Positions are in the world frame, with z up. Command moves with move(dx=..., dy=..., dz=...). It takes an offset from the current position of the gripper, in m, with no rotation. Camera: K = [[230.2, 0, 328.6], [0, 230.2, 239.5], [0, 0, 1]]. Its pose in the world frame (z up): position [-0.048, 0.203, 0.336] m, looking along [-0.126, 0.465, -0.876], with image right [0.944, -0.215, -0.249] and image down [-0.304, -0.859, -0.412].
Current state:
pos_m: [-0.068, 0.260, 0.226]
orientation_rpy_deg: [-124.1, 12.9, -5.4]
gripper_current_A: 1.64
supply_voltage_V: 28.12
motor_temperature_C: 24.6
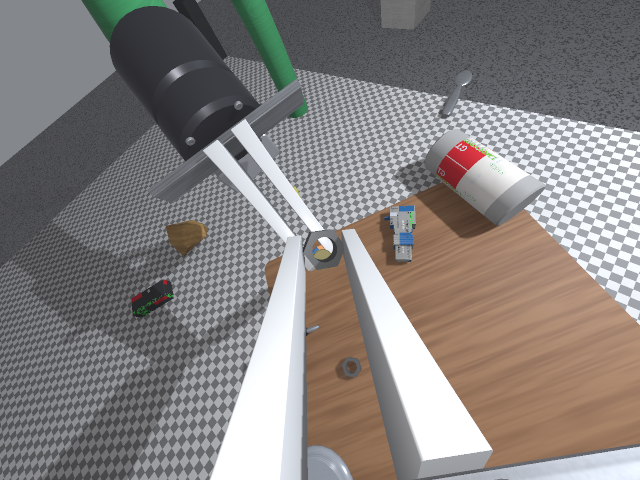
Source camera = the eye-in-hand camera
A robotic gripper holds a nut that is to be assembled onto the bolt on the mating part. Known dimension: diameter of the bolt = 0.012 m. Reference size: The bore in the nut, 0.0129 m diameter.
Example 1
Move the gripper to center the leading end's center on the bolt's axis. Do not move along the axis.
move(dx=-0.001, dy=-0.006, dz=-0.003)
